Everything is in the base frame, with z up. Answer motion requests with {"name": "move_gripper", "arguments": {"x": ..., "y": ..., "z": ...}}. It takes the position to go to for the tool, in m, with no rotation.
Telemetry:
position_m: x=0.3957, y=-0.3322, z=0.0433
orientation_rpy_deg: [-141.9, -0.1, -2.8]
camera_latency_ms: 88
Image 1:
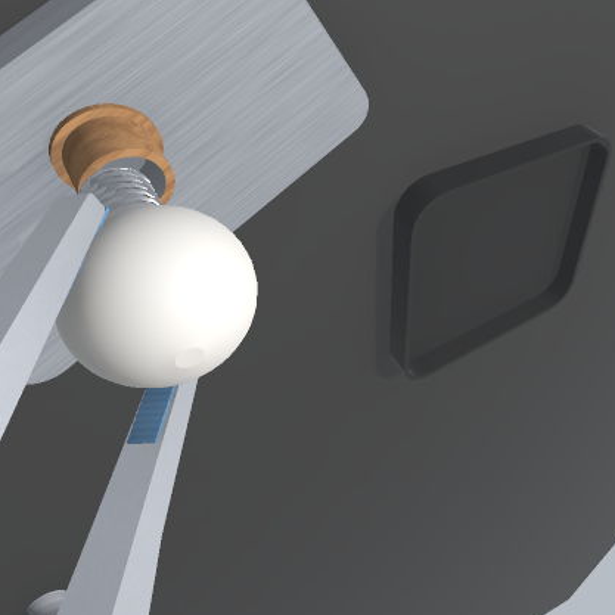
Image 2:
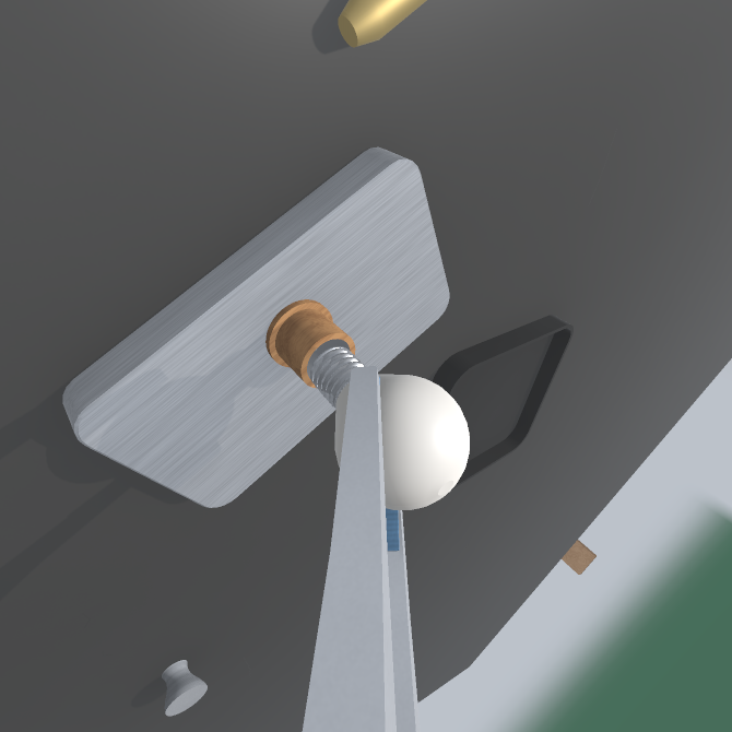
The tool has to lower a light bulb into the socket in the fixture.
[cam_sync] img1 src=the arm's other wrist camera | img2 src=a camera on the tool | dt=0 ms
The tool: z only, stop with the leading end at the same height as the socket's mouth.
{"name": "move_gripper", "arguments": {"x": 0.3957, "y": -0.3322, "z": 0.0378}}
